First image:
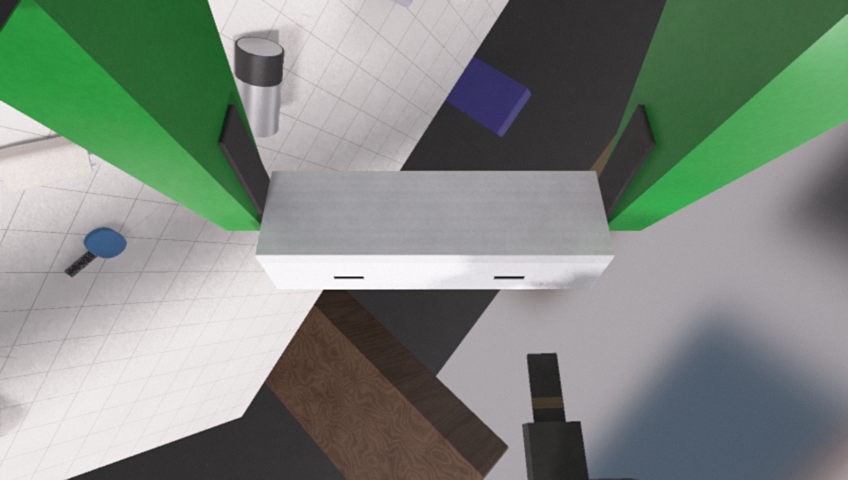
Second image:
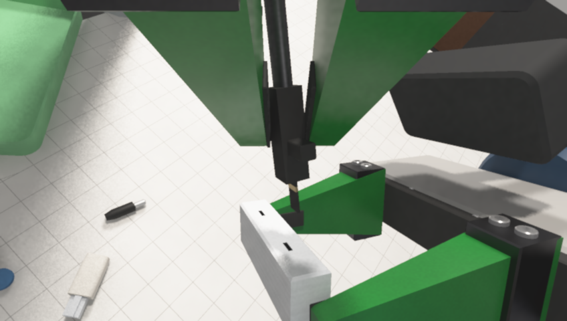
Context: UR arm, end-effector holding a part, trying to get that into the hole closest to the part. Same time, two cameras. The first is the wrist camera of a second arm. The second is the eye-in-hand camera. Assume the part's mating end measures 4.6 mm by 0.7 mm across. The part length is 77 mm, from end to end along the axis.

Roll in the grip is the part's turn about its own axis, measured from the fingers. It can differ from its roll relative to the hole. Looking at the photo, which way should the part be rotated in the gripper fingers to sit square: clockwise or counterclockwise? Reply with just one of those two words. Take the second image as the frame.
clockwise
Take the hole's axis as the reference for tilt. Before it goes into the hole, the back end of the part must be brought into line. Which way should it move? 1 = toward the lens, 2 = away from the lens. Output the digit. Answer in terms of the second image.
2
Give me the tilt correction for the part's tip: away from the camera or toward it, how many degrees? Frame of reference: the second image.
Toward the camera, 4°
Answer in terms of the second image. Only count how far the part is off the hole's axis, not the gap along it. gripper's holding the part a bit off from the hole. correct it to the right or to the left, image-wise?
to the left
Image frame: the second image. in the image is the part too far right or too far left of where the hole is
too far right
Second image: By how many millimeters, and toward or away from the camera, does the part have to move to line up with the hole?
3 mm away from the camera.
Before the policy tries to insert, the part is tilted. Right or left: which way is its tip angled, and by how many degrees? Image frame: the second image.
Right, 6 degrees
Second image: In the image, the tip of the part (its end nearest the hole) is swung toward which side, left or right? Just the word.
right
